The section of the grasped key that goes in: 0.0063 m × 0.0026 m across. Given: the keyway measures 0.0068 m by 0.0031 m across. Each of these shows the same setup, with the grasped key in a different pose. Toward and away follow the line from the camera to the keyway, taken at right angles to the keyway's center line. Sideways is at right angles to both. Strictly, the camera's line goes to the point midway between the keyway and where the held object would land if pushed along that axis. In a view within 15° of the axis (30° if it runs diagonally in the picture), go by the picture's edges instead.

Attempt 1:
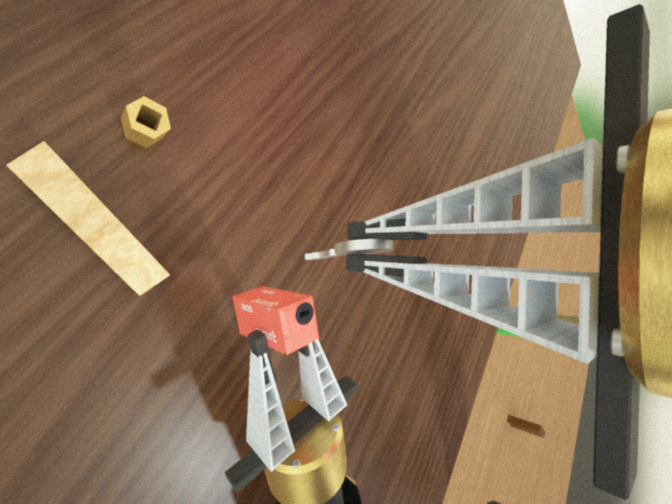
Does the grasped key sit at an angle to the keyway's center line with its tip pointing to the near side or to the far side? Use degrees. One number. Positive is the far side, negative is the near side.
3
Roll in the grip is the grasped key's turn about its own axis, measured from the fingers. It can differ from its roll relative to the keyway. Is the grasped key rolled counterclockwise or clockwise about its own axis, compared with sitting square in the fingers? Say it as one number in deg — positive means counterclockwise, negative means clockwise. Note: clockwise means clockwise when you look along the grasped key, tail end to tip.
0
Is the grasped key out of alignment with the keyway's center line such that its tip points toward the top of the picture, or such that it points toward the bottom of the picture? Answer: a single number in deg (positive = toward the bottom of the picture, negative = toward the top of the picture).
7
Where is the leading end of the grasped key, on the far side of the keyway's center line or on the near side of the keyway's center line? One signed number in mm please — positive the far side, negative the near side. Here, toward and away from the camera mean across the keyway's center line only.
-13.8

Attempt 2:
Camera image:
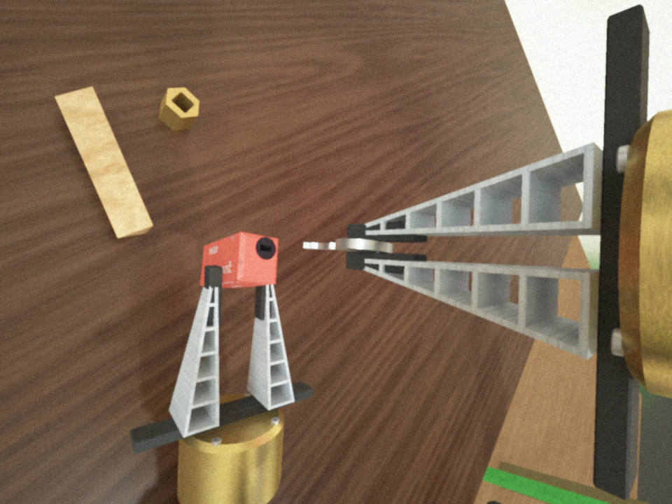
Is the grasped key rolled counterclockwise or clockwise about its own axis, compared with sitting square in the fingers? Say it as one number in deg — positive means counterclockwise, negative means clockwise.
-5
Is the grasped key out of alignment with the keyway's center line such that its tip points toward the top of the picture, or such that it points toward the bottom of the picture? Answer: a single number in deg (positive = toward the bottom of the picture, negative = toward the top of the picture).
-9
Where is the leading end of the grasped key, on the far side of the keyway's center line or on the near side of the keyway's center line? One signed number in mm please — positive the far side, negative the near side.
7.6

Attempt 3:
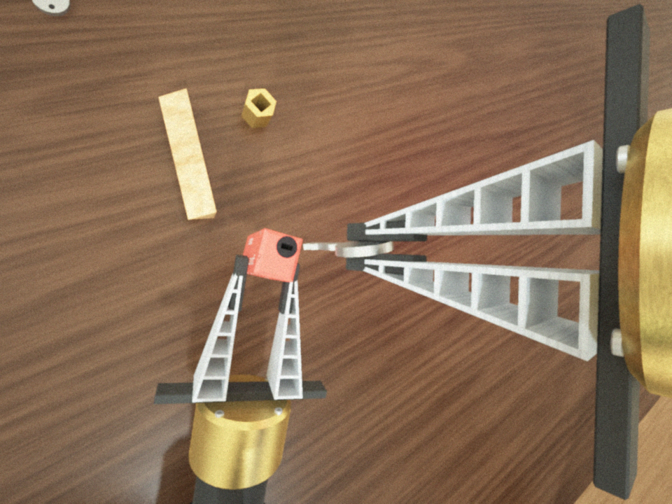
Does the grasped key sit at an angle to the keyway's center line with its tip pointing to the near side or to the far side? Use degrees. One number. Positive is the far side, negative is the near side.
-17
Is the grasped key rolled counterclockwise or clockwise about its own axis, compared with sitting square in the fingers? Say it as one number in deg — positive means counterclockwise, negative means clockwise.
11
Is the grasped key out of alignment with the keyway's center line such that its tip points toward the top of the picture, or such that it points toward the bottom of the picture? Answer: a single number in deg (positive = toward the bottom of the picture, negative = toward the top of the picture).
-6
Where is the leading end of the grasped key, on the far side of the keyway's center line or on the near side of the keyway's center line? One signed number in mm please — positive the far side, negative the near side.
2.3

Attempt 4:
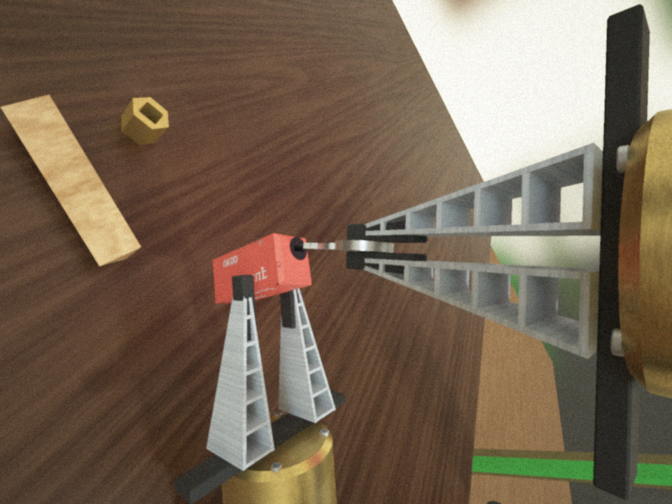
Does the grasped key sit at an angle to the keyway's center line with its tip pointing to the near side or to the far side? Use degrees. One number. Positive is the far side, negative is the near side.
14
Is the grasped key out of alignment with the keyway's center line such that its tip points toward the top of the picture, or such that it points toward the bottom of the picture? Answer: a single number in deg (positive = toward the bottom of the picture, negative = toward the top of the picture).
-13
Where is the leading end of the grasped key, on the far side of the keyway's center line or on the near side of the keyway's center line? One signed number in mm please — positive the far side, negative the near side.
-1.4

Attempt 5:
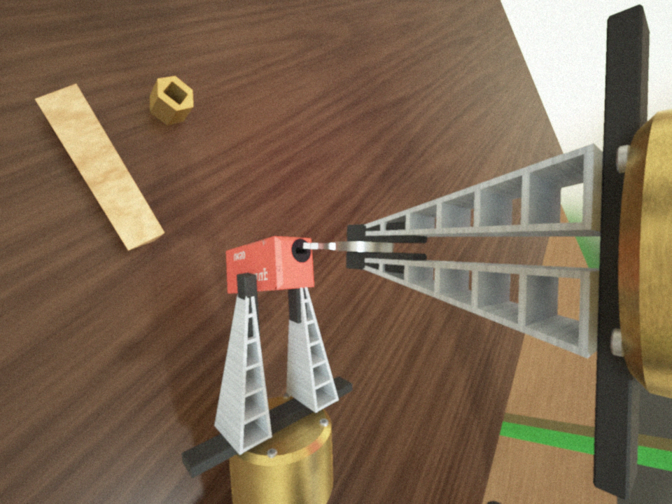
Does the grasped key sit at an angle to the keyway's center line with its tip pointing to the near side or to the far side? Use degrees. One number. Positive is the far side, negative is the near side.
2
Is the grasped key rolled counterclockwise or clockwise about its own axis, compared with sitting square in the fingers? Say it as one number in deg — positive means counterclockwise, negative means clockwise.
0
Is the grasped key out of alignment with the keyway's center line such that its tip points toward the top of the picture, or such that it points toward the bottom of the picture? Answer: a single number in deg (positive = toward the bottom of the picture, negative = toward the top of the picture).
-9
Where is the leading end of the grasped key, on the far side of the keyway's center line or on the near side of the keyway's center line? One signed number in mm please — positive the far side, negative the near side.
0.4

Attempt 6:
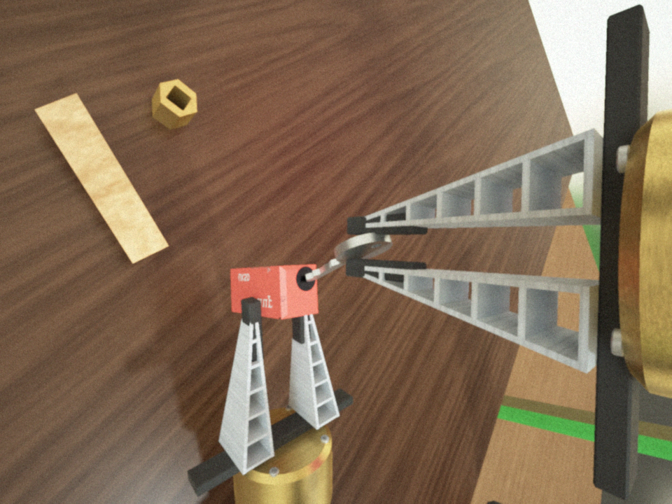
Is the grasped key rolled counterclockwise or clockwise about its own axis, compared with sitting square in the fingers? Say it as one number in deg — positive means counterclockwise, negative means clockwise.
0
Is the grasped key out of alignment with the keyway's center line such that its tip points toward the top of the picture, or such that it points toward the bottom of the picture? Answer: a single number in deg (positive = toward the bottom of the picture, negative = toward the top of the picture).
18
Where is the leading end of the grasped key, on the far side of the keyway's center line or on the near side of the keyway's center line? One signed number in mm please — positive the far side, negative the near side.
-1.3

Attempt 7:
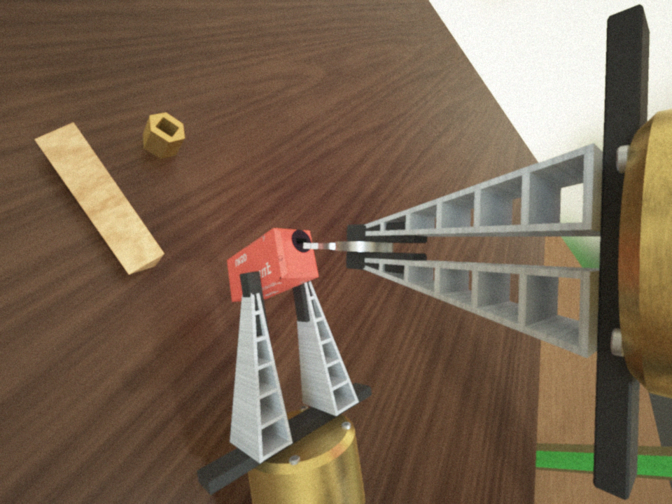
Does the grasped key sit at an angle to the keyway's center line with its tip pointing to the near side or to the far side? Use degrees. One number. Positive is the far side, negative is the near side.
9
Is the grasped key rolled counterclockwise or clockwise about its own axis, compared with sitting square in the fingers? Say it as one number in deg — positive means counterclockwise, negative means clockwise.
0
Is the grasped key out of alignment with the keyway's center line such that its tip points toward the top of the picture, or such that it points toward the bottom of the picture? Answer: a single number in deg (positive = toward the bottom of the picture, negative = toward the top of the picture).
-17
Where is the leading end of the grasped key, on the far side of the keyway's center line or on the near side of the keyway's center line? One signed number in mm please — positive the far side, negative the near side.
-2.0

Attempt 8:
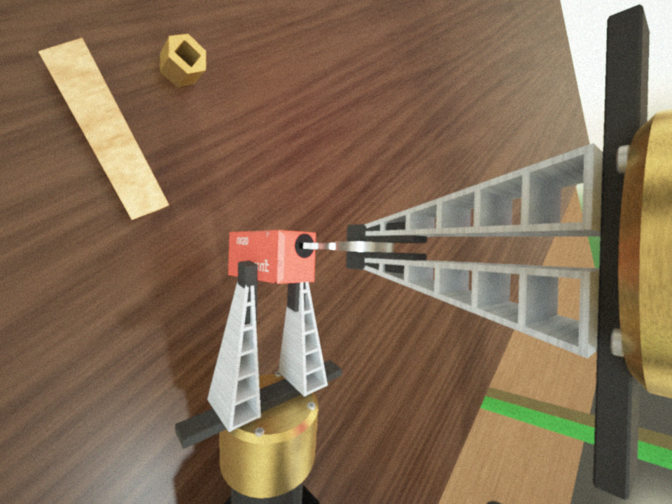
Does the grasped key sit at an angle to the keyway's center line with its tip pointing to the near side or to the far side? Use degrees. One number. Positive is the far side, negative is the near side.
0
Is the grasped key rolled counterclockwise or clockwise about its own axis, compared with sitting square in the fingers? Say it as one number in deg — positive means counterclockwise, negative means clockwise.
0
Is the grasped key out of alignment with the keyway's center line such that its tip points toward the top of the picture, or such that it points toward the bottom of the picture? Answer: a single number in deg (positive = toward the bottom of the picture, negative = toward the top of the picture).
0
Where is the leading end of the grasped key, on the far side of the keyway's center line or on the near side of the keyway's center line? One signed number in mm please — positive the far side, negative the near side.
0.0
